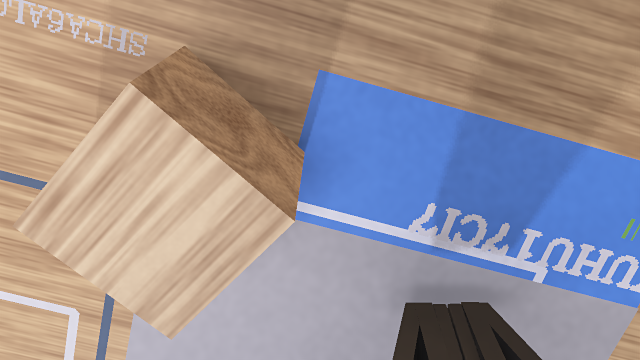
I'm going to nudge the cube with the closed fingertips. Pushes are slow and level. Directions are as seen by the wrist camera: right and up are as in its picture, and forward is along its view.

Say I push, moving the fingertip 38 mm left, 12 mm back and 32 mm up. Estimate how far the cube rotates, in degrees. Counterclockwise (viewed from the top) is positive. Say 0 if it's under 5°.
41

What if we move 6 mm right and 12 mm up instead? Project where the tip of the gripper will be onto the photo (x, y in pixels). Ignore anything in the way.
[480, 256]
